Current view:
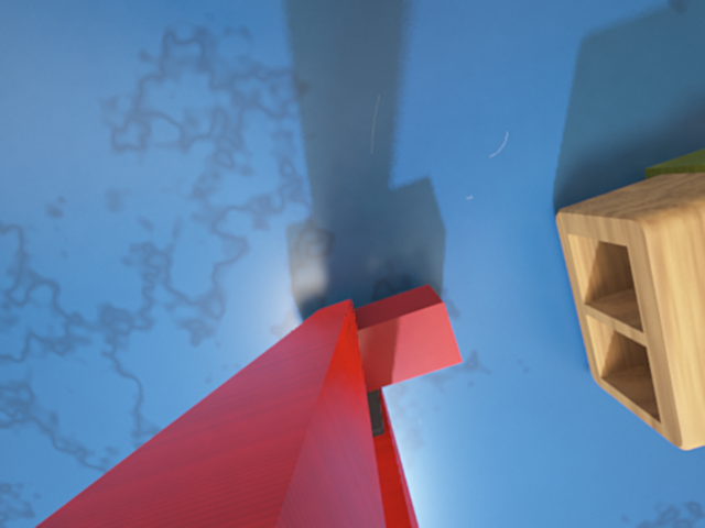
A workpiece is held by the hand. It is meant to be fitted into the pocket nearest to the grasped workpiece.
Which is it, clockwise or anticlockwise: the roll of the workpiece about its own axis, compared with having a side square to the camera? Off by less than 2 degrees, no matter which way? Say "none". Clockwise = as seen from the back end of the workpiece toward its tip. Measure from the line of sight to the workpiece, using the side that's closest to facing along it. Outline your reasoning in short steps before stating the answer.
Across its tip, its midline runs from (435, 292) to (453, 347)
Square to the camera, that would run from (433, 291) to (456, 350)
So it's rolled about 25° clockwise
Final answer: Clockwise
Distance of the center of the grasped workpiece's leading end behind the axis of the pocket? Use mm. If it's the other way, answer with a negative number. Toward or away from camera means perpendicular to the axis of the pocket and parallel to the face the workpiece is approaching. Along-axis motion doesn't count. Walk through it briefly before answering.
Tip at (444, 320), pocket at (602, 279)
Gap along the axis ≈ 54.4 mm
Pushed straight in, it lands at (594, 271)
Its miss has a component of 4.0 px away from the viewer
Scale that way ≈ 1.64 px/mm
Offset = 4.0 / 1.64 = 2.4 mm
Final answer: 2.4
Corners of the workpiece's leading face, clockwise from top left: (428, 284), (443, 302), (462, 362), (445, 335)
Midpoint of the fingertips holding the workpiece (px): (349, 340)
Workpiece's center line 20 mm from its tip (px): (391, 337)
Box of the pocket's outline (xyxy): [567, 234, 644, 333]
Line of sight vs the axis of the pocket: 61 degrees
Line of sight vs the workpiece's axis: 83 degrees
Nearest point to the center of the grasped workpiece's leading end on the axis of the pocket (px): (448, 328)
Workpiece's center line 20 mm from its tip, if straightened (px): (391, 337)
